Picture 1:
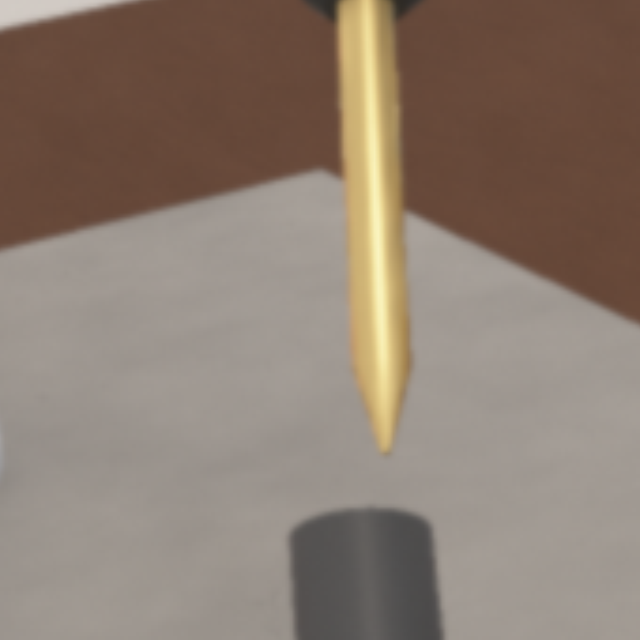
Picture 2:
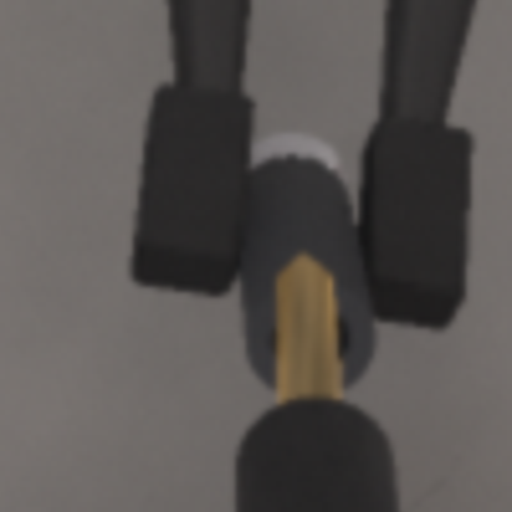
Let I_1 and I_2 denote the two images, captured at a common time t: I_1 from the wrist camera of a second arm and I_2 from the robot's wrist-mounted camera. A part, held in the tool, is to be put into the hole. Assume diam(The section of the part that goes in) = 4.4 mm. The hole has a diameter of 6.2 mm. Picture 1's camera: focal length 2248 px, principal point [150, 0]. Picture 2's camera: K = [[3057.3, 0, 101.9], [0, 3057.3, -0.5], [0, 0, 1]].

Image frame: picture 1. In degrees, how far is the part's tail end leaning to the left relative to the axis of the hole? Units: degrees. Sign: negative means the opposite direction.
-3

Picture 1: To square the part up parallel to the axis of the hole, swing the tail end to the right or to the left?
Left

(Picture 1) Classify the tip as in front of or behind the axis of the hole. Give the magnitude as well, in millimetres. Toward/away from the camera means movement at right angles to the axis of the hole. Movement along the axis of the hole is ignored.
In front, 8.4 mm

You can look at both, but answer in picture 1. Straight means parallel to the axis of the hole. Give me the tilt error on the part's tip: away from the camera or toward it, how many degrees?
Away from the camera, 2°
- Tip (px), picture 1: [385, 454]
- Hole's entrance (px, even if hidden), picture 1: [360, 535]
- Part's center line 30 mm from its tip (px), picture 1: [369, 94]
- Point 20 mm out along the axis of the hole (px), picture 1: [340, 295]
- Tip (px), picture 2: [303, 257]
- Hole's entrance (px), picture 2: [310, 340]
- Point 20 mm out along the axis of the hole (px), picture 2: [326, 453]
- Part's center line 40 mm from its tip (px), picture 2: [315, 469]
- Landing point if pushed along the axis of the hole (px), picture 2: [301, 243]
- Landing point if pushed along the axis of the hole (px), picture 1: [389, 489]
